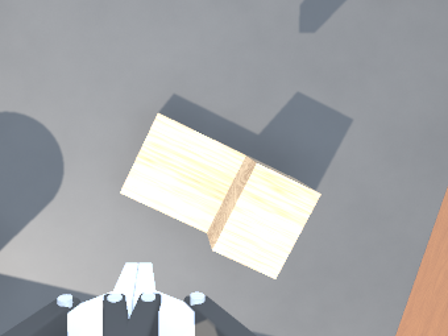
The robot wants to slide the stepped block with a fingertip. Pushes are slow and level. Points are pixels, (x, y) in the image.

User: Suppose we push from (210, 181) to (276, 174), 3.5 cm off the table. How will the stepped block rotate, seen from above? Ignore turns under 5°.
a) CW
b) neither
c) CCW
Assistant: a

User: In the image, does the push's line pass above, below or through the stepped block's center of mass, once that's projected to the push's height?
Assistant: Above it

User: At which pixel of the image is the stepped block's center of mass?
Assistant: (233, 199)

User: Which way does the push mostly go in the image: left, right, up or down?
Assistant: right
